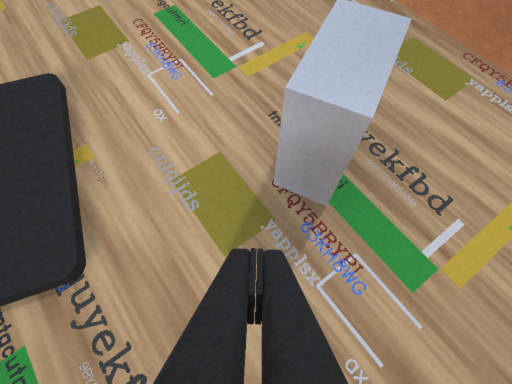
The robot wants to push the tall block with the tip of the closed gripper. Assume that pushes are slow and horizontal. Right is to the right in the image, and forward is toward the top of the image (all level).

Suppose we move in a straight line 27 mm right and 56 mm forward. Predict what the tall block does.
It slides along with almost no turn.

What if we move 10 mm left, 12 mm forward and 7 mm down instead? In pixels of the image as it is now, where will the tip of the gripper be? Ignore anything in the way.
(229, 235)

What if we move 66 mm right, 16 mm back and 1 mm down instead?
(459, 312)

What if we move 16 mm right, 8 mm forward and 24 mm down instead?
(293, 257)

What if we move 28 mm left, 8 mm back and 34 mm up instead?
(136, 261)

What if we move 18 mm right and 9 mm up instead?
(311, 256)

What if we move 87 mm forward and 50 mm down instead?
(255, 141)

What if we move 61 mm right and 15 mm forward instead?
(422, 221)
